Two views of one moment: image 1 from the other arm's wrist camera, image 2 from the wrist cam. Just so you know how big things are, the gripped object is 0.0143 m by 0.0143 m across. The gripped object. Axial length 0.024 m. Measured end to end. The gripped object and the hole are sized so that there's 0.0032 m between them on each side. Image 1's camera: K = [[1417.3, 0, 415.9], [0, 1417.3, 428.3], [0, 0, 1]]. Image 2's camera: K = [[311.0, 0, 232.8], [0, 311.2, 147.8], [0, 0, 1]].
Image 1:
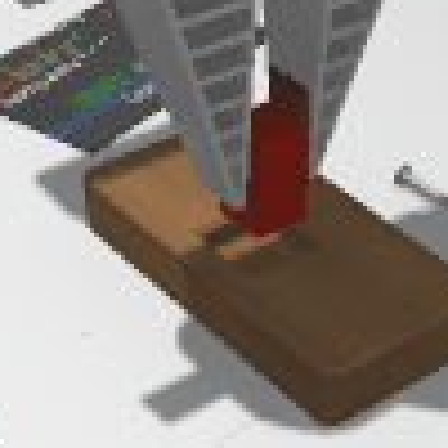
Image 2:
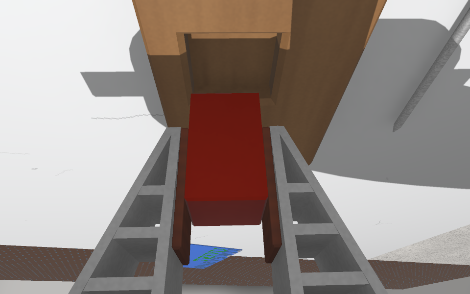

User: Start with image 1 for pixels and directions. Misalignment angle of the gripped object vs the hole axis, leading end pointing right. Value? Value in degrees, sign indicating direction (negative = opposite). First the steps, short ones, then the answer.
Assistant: Leading end at (263, 216)
20 mm back along its center line: (262, 140)
If it were straight, that would be at (262, 140)
The difference has a component of 0.0 px left
At about 4.61 px/mm, that's 0.0 / 4.61 = 0.0 mm
Its back end leans asin(0.0 / 20) = 0° that way
Answer: 0

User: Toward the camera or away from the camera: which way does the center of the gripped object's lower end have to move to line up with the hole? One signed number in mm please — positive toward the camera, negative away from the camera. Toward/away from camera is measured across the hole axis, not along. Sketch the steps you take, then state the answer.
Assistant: Image 1: leading end at (263, 216), hole at (260, 237)
Image 2: leading end at (225, 112), hole at (232, 74)
Let g be the gap along the axis, d the offset away from image 1's camera, and s the offset to the right in image 1
s ≈ 0.7 mm
In image 1 it looks 4.8 mm out along the axis: 0.81 g + 0.58 d = 4.8
In image 2 it looks 8.7 mm out along the axis: 0.7 g - 0.55 d + 0.45 s = 8.7
Solving: g = 8.8 mm, d = -4.0 mm
Answer: -4.0
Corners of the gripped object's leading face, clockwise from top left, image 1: (221, 212), (268, 192), (304, 219), (257, 240)
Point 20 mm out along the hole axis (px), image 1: (259, 164)
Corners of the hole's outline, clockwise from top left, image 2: (183, 37), (282, 37), (271, 102), (193, 103)
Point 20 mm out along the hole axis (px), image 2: (235, 145)
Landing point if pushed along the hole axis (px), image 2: (224, 84)
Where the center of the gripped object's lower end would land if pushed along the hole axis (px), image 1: (263, 247)

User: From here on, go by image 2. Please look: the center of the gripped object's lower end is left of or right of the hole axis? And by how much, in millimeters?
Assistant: Left, 2.0 mm

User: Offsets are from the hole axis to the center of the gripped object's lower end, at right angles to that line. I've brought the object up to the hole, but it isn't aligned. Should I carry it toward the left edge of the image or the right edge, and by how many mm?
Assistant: The right edge, 2.0 mm
